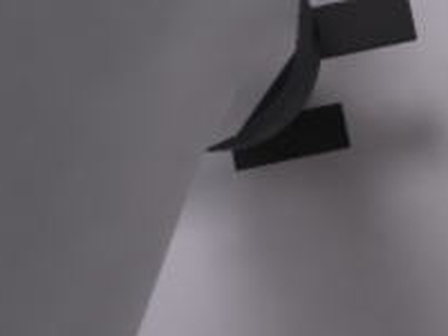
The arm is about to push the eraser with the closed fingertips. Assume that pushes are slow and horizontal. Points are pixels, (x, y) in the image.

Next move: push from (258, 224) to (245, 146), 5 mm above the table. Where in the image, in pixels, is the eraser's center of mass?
(290, 136)

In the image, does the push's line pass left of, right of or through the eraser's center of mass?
Left of it

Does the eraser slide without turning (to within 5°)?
No.
